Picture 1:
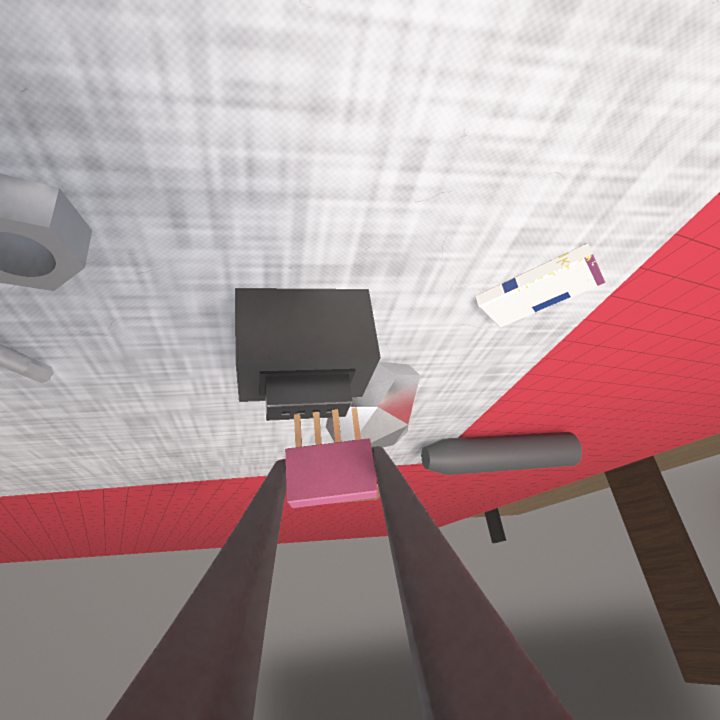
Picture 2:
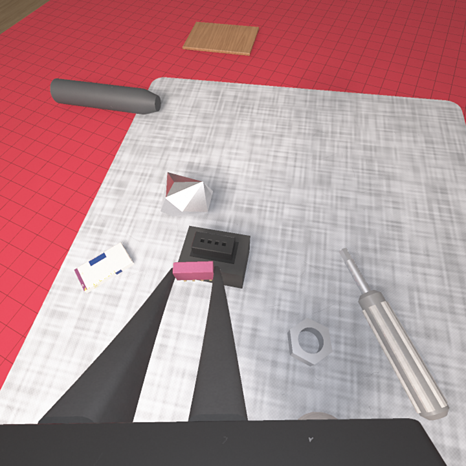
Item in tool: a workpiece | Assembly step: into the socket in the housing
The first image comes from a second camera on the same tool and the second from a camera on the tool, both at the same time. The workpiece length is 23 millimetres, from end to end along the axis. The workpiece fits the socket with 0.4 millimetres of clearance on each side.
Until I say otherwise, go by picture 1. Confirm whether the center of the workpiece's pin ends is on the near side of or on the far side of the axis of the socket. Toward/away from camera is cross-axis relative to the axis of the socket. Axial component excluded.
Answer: Near side
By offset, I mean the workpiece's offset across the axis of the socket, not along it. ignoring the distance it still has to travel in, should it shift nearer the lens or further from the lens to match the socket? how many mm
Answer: further from the lens, 32.5 mm
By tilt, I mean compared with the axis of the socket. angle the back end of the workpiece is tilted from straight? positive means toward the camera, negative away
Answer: +2°
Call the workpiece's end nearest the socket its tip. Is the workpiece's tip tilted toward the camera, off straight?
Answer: No.
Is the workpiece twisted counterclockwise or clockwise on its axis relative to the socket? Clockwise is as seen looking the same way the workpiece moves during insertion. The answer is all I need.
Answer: Counterclockwise
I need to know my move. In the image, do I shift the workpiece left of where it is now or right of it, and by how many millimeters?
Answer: Left of it, 5.1 mm
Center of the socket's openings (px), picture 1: (308, 412)
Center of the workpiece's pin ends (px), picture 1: (325, 412)
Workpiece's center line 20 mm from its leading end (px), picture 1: (332, 487)
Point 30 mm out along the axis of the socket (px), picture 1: (316, 502)
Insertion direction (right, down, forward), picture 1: [-0.12, -0.87, 0.47]
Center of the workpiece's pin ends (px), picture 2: (198, 280)
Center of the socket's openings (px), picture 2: (213, 242)
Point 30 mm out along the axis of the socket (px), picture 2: (208, 219)
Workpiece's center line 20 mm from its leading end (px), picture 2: (193, 268)
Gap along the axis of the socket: 13.6 mm
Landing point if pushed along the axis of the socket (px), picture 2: (200, 287)
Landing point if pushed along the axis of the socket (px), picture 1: (321, 366)
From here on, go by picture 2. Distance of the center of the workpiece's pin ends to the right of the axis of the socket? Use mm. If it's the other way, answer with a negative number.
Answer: -15.4
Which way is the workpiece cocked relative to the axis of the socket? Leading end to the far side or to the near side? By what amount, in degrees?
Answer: Far side, 2°
